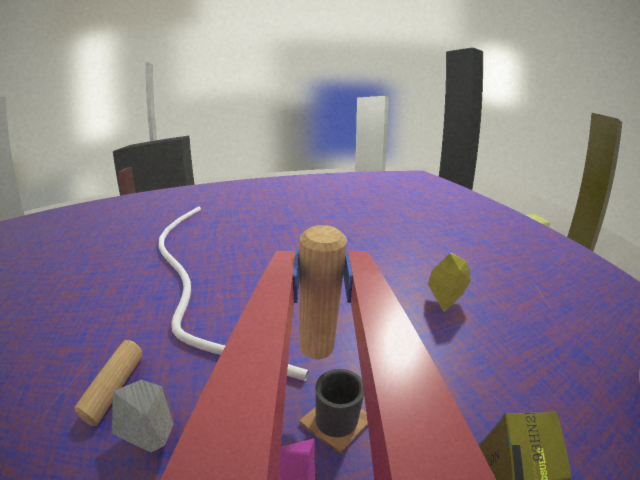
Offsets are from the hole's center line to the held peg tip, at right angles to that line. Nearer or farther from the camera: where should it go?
nearer
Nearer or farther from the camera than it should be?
farther
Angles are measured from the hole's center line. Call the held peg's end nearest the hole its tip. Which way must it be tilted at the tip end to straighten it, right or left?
right
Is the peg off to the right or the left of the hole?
It's off to the left.
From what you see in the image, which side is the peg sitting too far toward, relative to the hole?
The left
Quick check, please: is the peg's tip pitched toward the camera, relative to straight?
No
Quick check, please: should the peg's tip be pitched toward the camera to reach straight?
Yes
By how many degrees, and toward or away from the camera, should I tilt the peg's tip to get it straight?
5 degrees, toward the camera.
